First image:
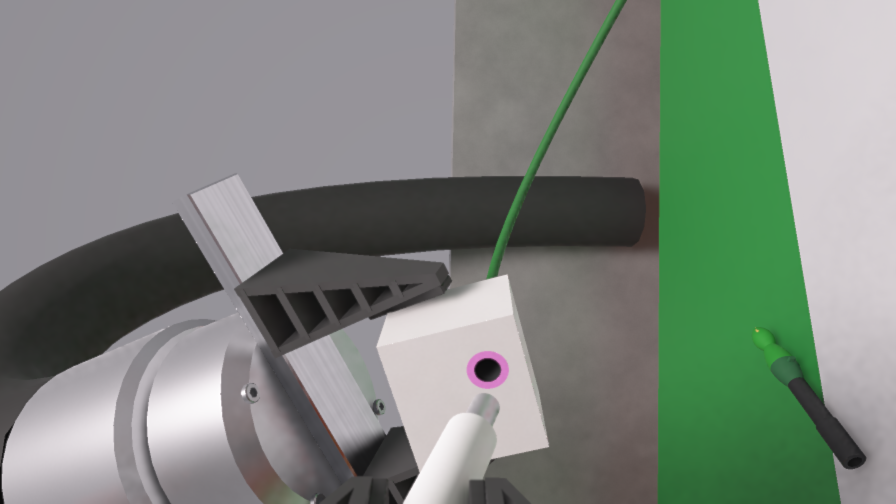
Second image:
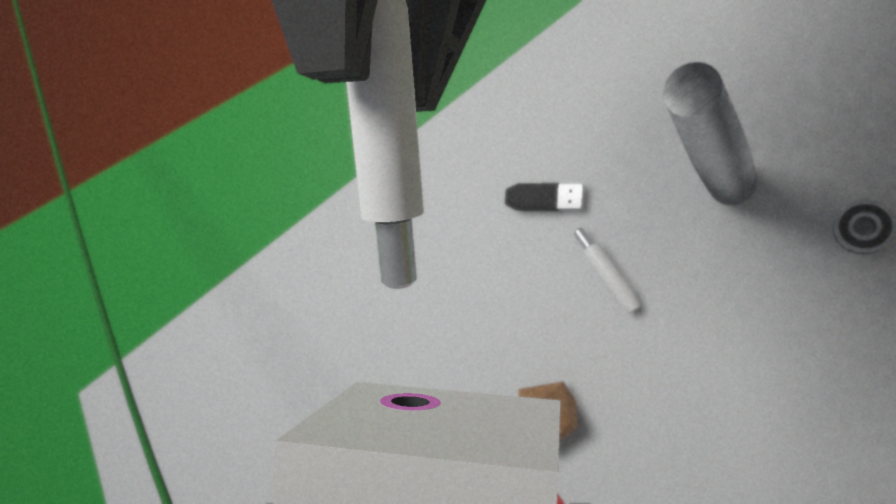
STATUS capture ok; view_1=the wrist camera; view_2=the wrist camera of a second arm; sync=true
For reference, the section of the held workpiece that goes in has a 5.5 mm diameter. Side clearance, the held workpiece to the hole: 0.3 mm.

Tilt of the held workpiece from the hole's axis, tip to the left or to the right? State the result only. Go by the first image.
Right
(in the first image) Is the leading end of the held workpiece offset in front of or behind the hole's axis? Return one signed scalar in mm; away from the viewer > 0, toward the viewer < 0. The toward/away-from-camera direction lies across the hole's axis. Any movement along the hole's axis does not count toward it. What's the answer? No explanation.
-2.5
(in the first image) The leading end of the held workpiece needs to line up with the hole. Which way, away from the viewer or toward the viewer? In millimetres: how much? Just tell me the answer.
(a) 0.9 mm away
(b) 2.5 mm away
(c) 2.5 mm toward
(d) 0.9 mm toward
b
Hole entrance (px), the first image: (487, 370)
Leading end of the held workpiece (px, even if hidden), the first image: (486, 403)
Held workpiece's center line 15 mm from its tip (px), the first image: (464, 449)
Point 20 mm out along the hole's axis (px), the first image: (489, 421)
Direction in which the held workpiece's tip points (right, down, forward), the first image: [0.30, -0.31, 0.90]
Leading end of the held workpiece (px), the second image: (399, 284)
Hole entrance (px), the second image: (410, 401)
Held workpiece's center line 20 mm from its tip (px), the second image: (387, 153)
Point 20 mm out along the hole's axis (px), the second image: (415, 271)
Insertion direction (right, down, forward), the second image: [-0.04, 1.00, 0.05]
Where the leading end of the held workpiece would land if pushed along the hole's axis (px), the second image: (394, 399)
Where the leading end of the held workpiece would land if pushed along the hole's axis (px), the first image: (485, 360)
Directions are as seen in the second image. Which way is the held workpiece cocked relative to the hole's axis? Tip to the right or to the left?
Right
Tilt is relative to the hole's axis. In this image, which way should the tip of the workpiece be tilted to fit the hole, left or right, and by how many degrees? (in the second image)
Left, 7 degrees
